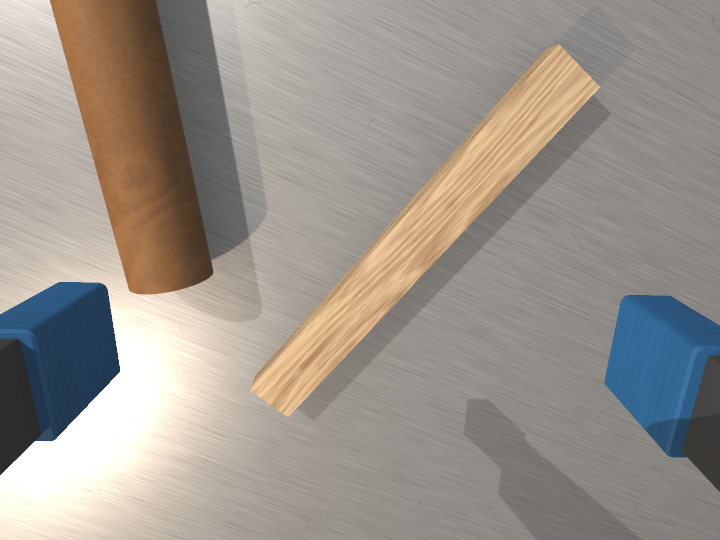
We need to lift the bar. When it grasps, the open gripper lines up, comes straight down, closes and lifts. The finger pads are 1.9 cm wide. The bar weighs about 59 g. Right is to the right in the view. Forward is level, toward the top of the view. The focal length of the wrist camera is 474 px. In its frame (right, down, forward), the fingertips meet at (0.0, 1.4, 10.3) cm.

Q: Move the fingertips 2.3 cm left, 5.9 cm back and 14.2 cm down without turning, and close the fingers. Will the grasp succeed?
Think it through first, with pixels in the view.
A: Open fingertips: (222, 315) and (421, 319)
Their height above the table: 0.6 cm
Way in: clear.
The fingers overlap it by 1.1 cm from their tips.
Width at the pads: 5.2 cm
Once gripped, the pads press on it about 5° from head-on.
Weight: about 59 g
Center of mass: (404, 250), 5.0 cm horizontally from the middle of where it's gripped
The pads can hold that.
Answer: Yes.
